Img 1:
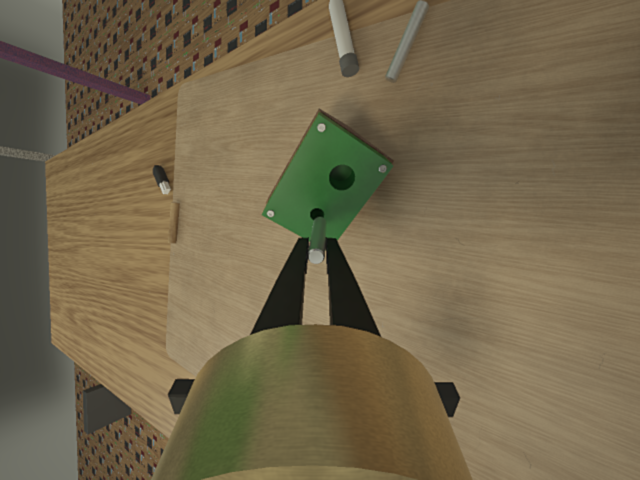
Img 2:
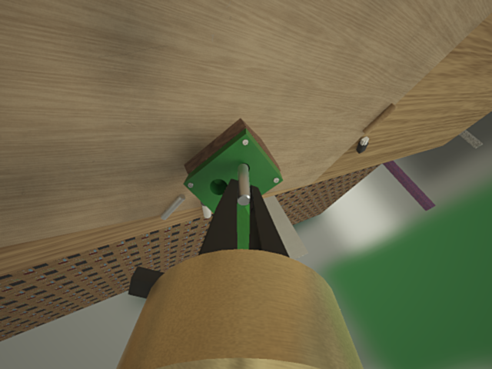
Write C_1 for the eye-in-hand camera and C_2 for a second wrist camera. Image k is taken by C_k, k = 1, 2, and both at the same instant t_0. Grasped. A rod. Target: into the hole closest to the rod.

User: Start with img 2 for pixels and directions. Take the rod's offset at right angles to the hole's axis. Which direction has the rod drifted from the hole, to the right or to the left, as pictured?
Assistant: It has drifted to the left.
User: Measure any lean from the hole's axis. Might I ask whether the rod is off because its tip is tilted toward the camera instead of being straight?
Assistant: Yes
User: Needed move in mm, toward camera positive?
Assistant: -4 mm
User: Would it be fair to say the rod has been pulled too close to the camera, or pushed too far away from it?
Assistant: pulled
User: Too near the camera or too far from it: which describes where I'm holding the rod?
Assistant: Too near the camera.
